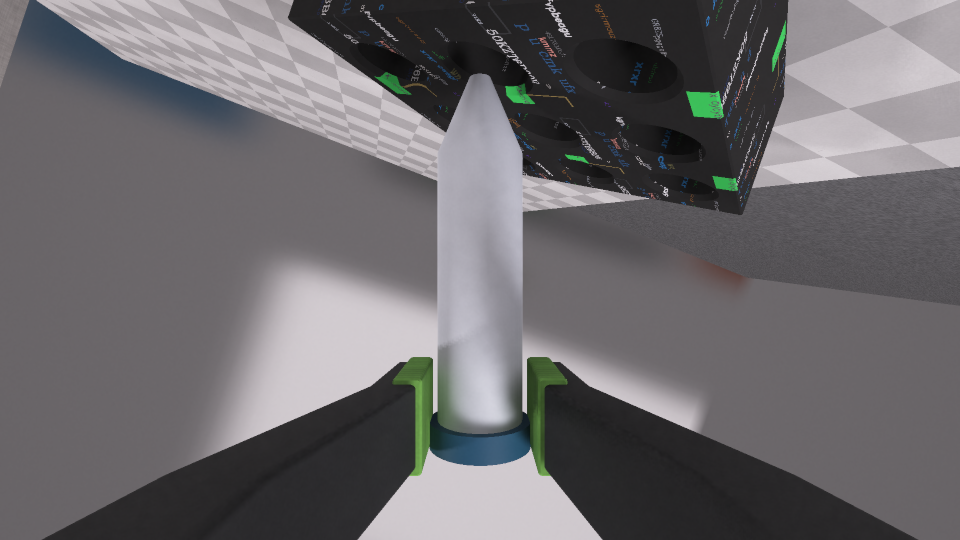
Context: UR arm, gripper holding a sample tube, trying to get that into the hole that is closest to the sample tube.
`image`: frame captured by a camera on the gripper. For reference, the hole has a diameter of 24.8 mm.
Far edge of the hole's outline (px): (480, 85)
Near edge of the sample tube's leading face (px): (481, 73)
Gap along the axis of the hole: 3 mm
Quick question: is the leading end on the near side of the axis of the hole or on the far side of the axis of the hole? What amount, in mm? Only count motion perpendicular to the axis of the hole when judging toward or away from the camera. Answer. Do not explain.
Near side, 1 mm
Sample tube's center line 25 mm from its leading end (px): (479, 165)
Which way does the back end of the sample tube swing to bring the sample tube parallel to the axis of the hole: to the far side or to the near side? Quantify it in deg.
Far side, 3.1°
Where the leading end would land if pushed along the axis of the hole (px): (483, 68)
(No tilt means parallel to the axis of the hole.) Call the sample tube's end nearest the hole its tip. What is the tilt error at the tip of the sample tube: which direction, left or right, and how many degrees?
Left, 18.8°
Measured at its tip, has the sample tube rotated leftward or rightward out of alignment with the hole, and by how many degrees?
Leftward, 18.8°
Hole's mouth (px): (485, 70)
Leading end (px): (479, 78)
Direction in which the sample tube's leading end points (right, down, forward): [0.00, -1.00, 0.00]
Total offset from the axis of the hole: 1 mm
